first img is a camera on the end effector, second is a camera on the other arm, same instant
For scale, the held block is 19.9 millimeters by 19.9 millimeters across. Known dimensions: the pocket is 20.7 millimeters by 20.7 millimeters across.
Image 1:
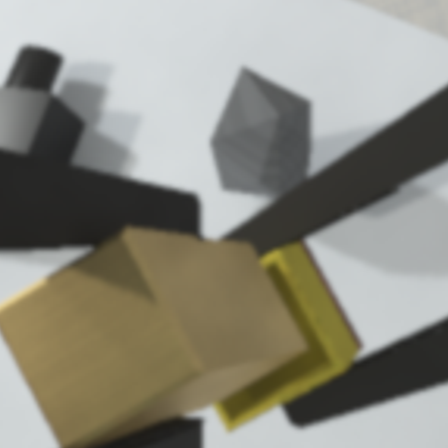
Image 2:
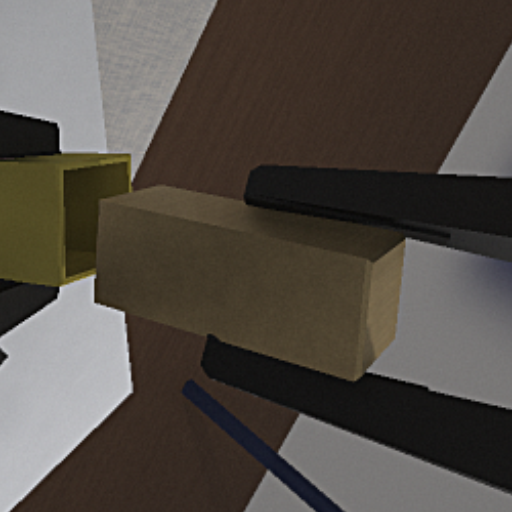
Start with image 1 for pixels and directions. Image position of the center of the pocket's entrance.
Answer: [253, 342]
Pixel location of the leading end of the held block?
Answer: [229, 326]
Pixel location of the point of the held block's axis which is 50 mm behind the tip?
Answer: [105, 340]
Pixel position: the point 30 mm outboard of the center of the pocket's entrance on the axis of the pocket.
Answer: [204, 375]
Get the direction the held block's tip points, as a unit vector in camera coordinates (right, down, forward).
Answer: [0.10, 0.07, 0.99]
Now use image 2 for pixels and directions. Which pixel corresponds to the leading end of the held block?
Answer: [125, 239]
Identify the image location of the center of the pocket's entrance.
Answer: [98, 216]
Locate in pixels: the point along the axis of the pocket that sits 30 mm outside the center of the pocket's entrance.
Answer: [228, 226]
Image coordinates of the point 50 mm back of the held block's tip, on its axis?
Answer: [364, 298]
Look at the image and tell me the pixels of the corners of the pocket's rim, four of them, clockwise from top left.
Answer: [63, 170], [128, 161], [130, 256], [65, 278]
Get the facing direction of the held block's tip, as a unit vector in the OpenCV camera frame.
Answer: [-0.88, -0.13, 0.46]
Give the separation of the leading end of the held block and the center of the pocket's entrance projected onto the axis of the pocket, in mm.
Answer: 6 mm
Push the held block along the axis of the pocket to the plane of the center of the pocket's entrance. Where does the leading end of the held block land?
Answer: [100, 237]
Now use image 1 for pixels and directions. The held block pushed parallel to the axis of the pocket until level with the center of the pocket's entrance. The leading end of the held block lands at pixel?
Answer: [239, 320]
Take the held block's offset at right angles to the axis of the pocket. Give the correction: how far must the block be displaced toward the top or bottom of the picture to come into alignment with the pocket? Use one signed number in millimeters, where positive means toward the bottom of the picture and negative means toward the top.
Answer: +4 mm
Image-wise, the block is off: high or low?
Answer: High
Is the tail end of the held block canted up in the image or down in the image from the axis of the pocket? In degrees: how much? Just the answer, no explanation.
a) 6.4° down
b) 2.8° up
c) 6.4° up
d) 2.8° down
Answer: c
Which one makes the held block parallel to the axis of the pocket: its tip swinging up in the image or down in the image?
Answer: up
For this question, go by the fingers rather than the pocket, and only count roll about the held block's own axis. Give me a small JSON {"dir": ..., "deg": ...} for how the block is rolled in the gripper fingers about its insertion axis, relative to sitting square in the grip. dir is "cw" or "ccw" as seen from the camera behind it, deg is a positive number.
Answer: {"dir": "ccw", "deg": 30.4}
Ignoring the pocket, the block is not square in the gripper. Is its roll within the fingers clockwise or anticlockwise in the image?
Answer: Anticlockwise
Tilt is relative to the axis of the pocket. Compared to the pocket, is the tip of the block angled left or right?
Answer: Right.
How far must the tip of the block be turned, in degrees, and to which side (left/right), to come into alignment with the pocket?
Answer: 2.7 degrees, left
